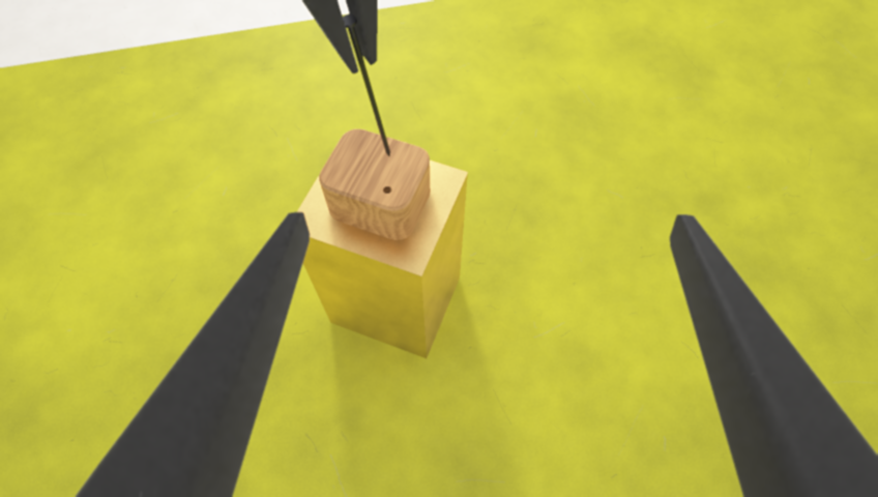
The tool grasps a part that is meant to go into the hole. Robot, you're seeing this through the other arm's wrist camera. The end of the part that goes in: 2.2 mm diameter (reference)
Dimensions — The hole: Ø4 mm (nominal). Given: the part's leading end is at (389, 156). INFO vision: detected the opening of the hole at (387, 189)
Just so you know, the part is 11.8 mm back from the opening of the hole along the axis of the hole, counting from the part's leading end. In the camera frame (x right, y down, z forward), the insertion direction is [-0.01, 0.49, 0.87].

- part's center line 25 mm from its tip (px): (378, 119)
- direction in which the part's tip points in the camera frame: [0.09, 0.44, 0.90]
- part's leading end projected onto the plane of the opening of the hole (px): (391, 173)
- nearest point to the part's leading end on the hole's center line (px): (385, 173)
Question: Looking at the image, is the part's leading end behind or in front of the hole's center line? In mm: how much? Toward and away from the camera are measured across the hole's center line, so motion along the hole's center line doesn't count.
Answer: behind, 8.5 mm
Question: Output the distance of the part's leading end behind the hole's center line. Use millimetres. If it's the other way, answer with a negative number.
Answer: 8.5
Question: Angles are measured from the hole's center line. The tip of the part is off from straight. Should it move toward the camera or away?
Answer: toward
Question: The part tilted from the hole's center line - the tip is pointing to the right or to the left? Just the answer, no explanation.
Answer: right
